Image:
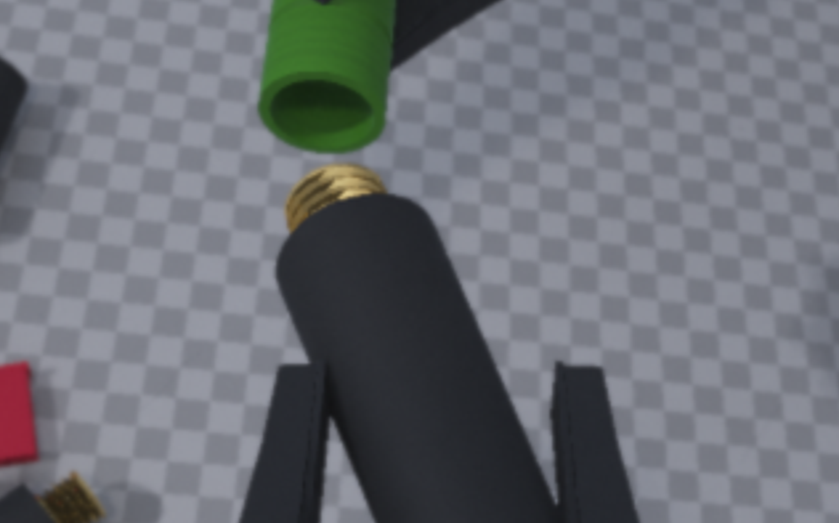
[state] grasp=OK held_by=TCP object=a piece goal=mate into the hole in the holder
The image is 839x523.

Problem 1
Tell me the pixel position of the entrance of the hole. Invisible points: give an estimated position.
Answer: (322, 114)

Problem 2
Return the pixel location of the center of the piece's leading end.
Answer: (333, 201)

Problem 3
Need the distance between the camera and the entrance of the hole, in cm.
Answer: 19.7 cm

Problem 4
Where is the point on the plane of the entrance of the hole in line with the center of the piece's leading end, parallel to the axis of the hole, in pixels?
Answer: (343, 98)

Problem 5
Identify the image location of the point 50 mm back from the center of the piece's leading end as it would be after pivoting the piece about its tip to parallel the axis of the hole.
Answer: (303, 516)

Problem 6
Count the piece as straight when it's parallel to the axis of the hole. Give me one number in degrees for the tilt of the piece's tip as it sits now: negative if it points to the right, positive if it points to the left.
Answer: +19.6°

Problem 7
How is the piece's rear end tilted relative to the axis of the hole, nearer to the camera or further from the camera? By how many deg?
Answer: Nearer, 14.8°

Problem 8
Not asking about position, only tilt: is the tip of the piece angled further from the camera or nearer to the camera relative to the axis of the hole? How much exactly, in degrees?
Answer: Further, 14.8°

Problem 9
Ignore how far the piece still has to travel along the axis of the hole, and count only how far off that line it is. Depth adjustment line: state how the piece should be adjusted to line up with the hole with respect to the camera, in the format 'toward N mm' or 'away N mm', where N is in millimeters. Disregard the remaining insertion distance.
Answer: away 4.8 mm

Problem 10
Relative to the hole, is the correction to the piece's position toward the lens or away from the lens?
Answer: Away from the lens
